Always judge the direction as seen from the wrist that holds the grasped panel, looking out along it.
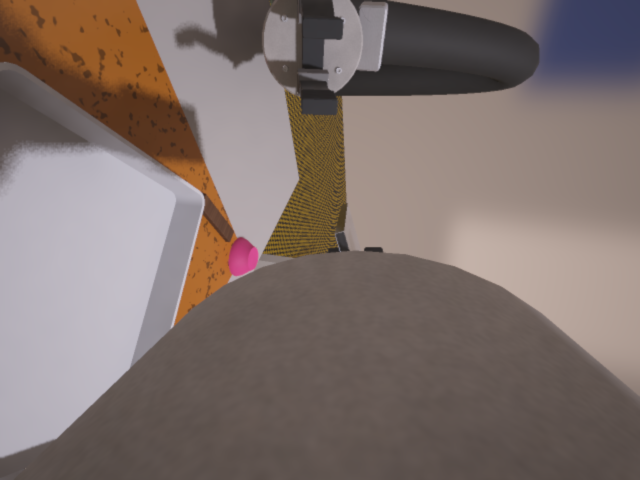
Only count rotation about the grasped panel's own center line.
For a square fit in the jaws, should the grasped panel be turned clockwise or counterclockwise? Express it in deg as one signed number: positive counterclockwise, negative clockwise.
-14
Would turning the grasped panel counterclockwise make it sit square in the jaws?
No
